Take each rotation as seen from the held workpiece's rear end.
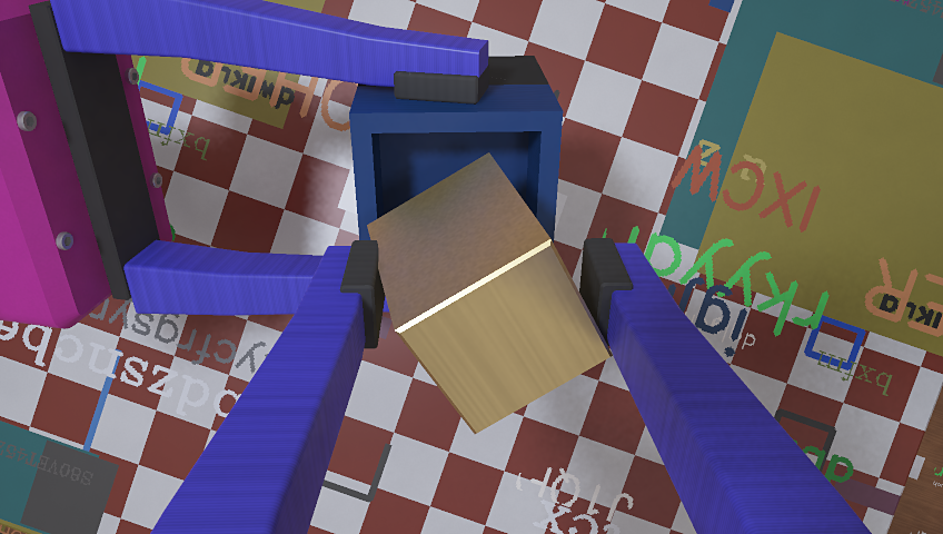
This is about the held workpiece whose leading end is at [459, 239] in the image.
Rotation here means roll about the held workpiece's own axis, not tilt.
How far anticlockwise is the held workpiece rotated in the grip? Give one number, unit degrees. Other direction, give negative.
27.8
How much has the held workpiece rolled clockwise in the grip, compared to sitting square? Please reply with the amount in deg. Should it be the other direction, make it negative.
-27.8
